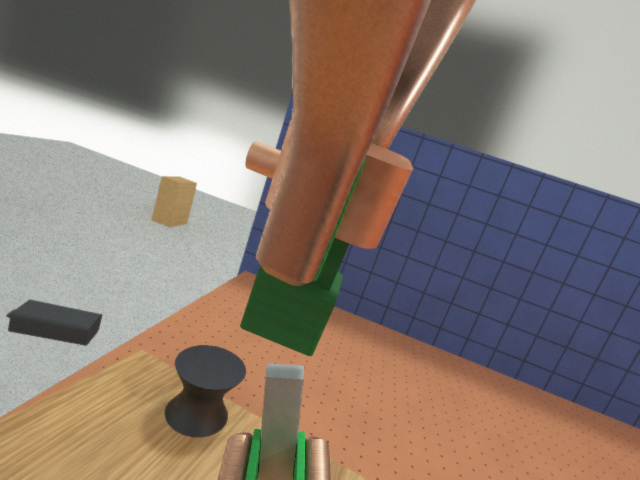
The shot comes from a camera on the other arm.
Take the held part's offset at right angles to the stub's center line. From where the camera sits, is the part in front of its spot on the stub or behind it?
behind

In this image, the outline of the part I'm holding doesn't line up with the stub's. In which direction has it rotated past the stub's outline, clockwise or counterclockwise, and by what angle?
Clockwise, 10°.

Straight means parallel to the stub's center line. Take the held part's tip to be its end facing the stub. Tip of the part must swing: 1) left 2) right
2

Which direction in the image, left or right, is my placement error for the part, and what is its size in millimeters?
Left, 1.3 mm

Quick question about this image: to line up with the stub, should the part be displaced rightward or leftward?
It should be displaced rightward.

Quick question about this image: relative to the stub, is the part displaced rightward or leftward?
It's displaced leftward.

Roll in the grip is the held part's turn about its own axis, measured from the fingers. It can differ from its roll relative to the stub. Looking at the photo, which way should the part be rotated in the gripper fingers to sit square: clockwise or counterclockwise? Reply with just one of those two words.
clockwise

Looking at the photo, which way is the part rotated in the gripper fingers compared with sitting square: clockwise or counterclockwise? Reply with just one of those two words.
counterclockwise

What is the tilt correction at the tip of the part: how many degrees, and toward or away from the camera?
13° toward the camera

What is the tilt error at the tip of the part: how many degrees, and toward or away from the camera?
13° away from the camera
